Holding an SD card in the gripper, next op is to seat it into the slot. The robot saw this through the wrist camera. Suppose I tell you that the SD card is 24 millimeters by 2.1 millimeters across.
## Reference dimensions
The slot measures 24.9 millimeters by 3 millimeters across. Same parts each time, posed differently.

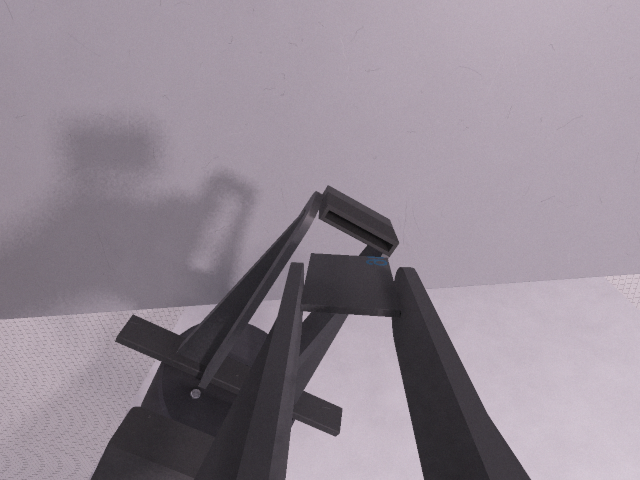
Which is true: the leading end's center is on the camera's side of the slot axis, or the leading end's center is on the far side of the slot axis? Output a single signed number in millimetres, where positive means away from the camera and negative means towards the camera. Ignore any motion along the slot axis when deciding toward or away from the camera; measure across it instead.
4.7
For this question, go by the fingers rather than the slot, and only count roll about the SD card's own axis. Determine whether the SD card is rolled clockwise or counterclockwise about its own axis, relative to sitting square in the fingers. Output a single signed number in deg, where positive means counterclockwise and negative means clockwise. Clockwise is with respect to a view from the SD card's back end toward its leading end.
0.0
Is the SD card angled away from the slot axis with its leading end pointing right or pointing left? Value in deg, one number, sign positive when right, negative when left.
1.5
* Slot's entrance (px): (359, 231)
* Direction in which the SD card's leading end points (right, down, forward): [0.06, -0.35, 0.93]

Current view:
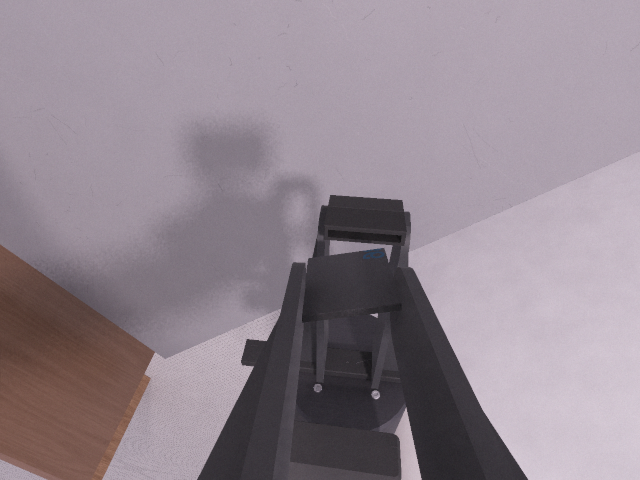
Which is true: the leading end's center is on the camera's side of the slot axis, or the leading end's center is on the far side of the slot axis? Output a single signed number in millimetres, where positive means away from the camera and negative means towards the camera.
-0.4
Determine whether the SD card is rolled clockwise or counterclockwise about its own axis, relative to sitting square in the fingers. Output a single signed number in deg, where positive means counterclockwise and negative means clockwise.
11.5
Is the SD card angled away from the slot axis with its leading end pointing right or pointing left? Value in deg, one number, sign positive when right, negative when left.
-4.9
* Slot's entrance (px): (364, 236)
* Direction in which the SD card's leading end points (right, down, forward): [0.03, -0.39, 0.92]

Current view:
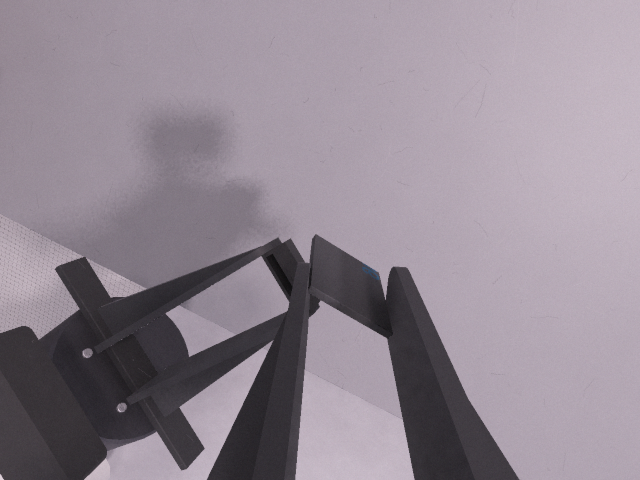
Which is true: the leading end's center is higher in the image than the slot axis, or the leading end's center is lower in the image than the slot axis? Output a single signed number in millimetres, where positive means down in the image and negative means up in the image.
-14.6
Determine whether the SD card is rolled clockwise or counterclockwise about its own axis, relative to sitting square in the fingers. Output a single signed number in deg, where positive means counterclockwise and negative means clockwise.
-31.1
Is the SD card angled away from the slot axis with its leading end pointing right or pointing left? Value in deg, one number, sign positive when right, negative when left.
-9.3
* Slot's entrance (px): (286, 284)
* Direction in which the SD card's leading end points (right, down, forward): [0.03, -0.39, 0.92]

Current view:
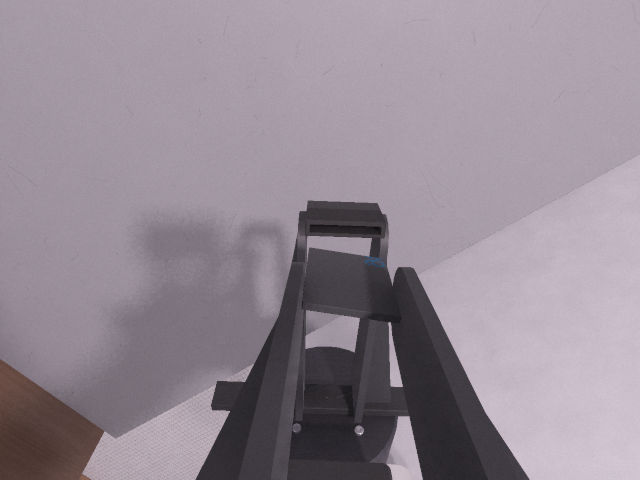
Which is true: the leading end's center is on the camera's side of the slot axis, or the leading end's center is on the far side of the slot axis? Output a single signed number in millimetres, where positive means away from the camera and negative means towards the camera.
3.1
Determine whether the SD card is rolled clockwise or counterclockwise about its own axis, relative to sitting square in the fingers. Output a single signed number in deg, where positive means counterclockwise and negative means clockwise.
-6.9
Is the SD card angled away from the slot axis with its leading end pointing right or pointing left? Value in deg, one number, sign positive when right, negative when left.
1.2
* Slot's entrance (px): (345, 229)
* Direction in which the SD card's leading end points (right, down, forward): [0.03, -0.39, 0.92]

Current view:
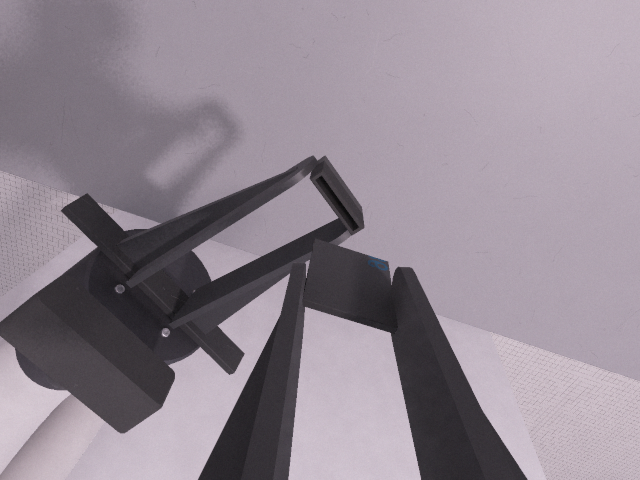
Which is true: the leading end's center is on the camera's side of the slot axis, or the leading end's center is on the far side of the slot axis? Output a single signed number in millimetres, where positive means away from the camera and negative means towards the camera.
5.5
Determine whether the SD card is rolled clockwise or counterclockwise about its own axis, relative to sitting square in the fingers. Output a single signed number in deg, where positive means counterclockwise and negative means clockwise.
-15.4
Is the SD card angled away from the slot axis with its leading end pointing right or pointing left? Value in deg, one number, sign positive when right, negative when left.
1.7
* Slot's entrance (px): (337, 204)
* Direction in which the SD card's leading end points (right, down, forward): [0.08, -0.46, 0.89]
